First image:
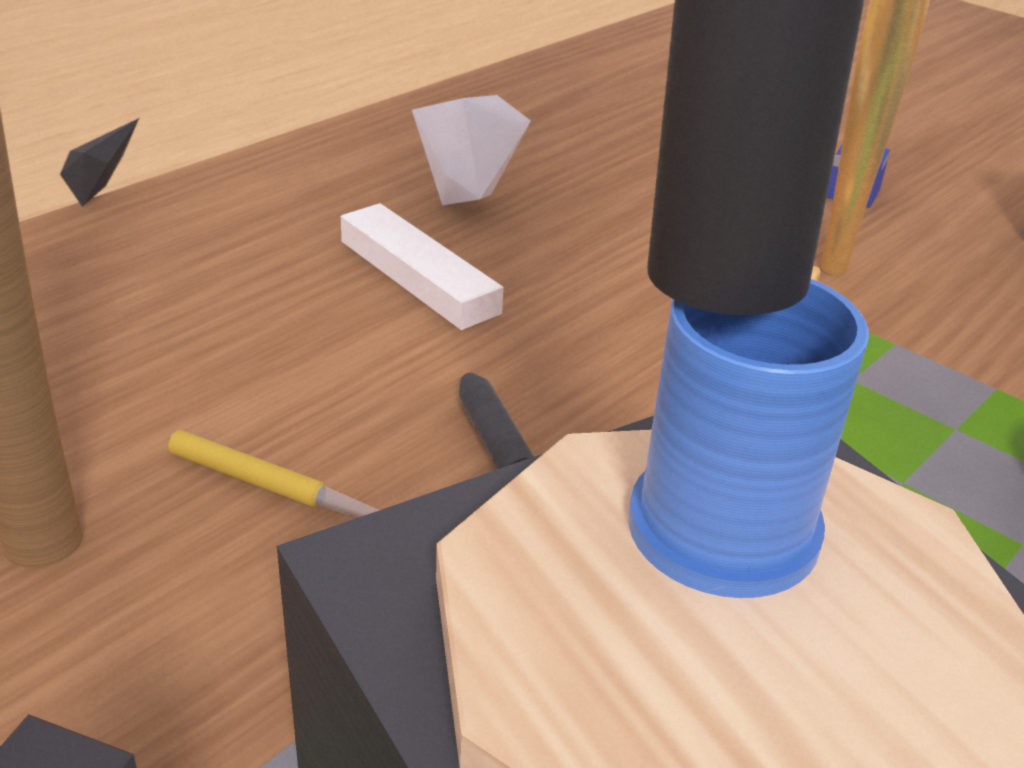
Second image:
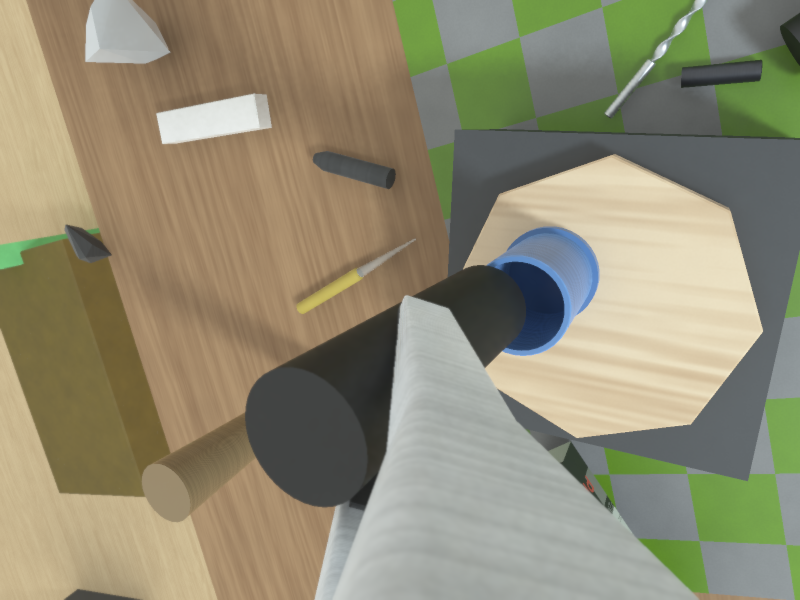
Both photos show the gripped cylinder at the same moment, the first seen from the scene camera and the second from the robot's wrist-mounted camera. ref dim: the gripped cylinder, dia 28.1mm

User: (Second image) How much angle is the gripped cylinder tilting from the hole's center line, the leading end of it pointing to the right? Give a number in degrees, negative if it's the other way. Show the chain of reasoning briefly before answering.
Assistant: Leading end at (483, 307)
50 mm back along its center line: (413, 358)
If it were straight, that would be at (422, 360)
The difference has a component of 9.2 px to the left
At about 3.72 px/mm, that's 9.2 / 3.72 = 2.5 mm
Its tail end leans asin(2.5 / 50) = 3° that way, so its leading end points to the right
Answer: 3
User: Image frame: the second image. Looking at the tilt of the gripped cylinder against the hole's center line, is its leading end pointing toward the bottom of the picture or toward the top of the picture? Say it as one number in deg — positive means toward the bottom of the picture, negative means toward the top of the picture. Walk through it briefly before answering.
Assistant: Leading end at (483, 307)
50 mm back along its center line: (413, 358)
If it were straight, that would be at (422, 360)
The difference has a component of 0.5 px toward the top of the picture
At about 3.72 px/mm, that's 0.5 / 3.72 = 0.1 mm
Its tail end leans asin(0.1 / 50) = 0° that way
Answer: 0
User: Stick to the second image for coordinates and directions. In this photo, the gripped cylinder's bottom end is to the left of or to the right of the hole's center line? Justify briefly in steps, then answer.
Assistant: Leading end at (483, 307), hole at (517, 306)
Gap along the axis ≈ 2.7 mm
Pushed straight in, it lands at (486, 305)
Its miss has a component of 31.7 px to the left
Scale that way ≈ 3.04 px/mm
Offset = 31.7 / 3.04 = 10.4 mm
Answer: left
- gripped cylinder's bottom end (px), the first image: (727, 274)
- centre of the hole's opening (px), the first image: (769, 315)
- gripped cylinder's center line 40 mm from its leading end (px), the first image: (760, 47)
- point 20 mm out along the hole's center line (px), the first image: (791, 209)
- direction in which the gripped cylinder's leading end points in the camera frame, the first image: [-0.02, 0.83, 0.55]
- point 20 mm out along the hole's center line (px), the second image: (499, 325)
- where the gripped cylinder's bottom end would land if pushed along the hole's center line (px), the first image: (725, 288)
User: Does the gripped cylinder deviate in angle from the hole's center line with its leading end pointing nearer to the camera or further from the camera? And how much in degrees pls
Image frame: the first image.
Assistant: nearer, 2°
